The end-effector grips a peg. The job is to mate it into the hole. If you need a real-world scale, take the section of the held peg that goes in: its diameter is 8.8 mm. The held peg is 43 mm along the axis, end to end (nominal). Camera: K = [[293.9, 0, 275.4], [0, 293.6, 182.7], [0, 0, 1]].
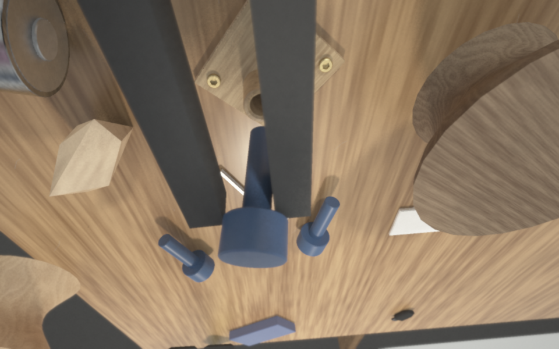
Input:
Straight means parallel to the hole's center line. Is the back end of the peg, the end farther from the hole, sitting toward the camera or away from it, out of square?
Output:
Away from it
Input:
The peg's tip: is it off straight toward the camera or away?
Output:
Toward, by 15°.
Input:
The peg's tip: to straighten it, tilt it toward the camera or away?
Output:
Away, by 15°.
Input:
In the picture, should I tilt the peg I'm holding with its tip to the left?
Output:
Yes
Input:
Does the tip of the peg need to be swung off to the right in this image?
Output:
No.
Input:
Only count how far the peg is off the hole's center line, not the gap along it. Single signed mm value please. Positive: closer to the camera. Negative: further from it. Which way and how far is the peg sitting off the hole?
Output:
-3.1
